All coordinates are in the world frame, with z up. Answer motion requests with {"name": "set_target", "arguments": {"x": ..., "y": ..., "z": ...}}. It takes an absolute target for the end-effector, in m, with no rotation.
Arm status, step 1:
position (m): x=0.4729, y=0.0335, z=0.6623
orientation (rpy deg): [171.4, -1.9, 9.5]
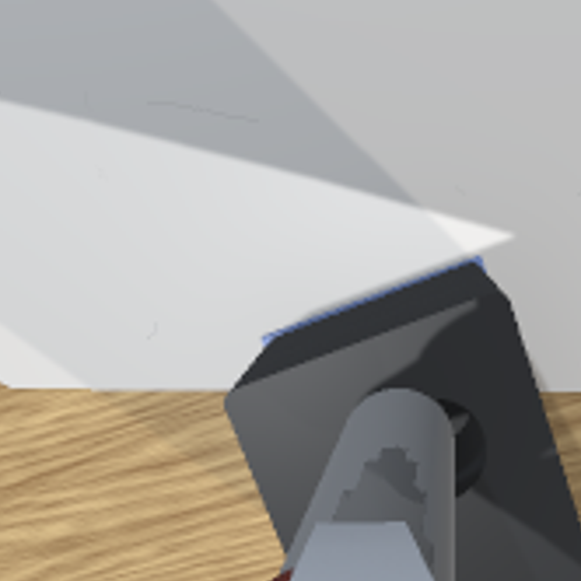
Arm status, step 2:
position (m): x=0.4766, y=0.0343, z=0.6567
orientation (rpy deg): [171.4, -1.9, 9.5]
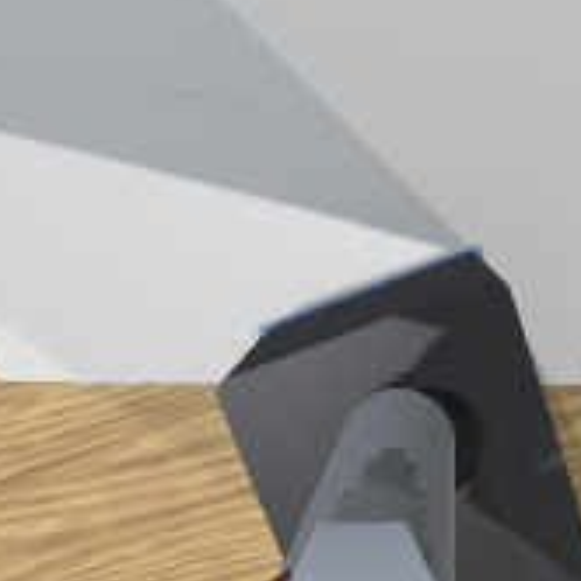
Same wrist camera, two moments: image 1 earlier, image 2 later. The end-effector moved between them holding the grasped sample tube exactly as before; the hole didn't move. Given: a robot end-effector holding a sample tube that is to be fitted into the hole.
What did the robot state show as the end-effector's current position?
x=0.4766, y=0.0343, z=0.6567
